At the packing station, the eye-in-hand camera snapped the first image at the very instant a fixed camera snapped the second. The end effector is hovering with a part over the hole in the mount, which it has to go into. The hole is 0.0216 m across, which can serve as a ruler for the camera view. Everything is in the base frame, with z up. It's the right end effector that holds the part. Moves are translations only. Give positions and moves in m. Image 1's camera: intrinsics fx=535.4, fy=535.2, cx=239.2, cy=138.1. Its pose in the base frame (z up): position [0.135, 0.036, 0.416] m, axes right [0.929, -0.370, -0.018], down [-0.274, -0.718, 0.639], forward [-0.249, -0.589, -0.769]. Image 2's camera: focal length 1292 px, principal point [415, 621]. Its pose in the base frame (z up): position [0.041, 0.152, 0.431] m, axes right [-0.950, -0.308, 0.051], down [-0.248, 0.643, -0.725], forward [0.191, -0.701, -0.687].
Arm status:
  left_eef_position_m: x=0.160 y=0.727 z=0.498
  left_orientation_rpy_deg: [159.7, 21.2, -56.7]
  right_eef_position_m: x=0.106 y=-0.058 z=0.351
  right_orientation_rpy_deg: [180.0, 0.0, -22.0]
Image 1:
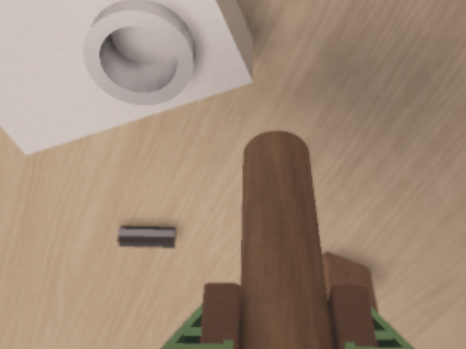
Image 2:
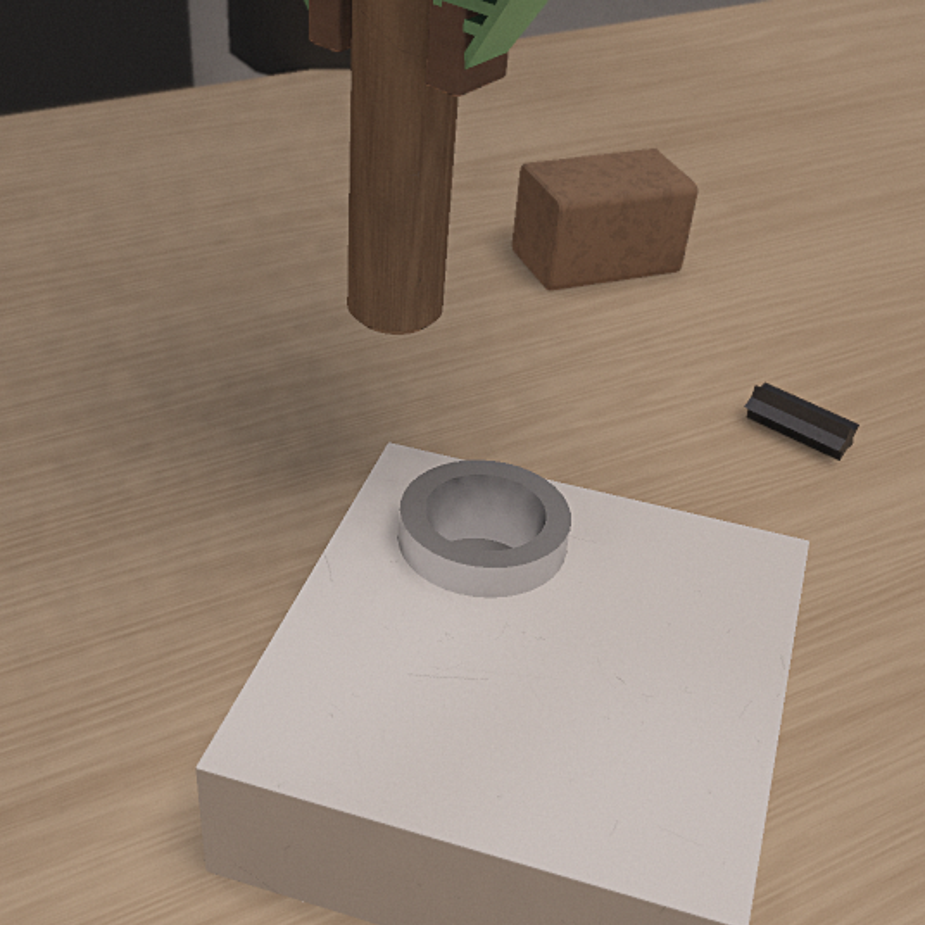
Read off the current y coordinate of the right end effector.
-0.058 m
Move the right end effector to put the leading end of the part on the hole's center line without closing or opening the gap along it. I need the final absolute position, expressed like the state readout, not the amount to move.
x=0.077 y=-0.026 z=0.351
